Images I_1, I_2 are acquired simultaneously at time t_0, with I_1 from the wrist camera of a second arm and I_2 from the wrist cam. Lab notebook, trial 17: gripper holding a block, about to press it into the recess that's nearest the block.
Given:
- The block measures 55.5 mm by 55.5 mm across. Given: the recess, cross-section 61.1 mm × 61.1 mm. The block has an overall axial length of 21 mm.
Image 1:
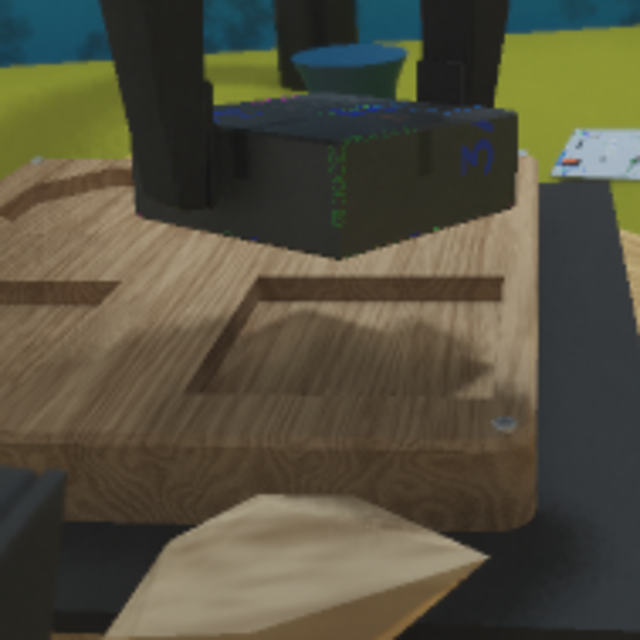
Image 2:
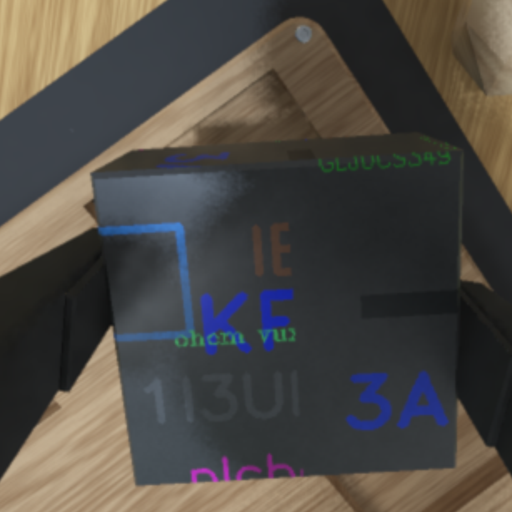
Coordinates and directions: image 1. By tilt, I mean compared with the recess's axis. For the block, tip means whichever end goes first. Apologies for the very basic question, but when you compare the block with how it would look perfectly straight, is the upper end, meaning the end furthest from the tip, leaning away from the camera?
Yes
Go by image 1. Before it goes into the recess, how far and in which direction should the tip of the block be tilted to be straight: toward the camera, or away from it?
6° away from the camera
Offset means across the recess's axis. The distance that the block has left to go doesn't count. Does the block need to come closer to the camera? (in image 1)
No.
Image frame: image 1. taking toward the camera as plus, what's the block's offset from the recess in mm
+3.5 mm
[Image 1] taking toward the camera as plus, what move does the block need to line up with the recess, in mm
-3.5 mm
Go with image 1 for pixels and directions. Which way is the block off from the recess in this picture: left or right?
left
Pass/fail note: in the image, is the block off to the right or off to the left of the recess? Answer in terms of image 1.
Off to the left
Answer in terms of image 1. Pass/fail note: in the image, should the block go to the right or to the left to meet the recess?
To the right
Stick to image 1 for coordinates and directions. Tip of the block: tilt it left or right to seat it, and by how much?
Right by 3°
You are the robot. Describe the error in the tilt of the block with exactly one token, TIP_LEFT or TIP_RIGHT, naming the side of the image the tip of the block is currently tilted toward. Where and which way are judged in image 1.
TIP_LEFT
